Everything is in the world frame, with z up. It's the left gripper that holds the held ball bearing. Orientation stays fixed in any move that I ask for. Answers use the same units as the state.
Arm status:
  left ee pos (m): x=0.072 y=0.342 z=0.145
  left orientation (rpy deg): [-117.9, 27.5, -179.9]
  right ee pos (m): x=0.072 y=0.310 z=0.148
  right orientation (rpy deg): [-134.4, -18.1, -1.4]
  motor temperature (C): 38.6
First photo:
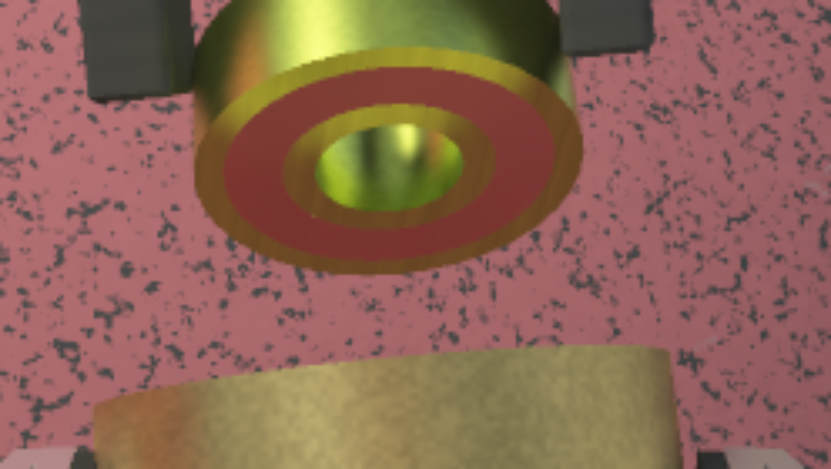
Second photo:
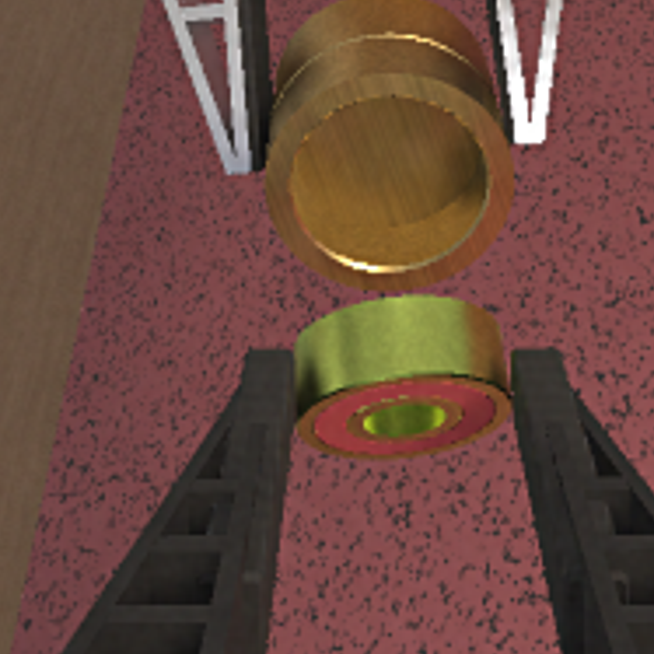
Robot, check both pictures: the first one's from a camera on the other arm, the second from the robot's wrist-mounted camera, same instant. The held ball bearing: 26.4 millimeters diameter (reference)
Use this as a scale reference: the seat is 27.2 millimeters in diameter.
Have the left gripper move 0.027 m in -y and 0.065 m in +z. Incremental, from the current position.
x=0.000 y=-0.027 z=0.065
